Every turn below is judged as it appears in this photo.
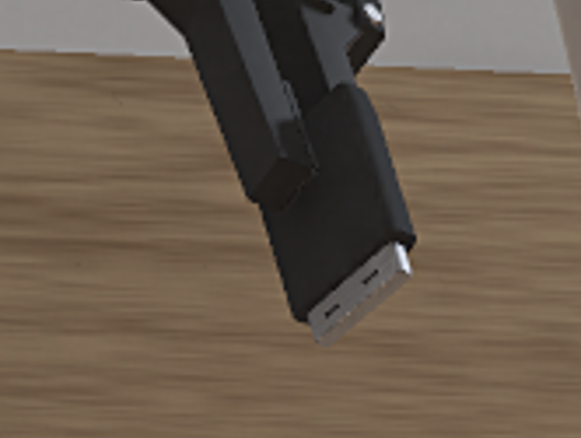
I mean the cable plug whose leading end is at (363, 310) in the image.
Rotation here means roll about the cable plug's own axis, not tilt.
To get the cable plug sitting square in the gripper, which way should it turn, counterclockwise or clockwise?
counterclockwise
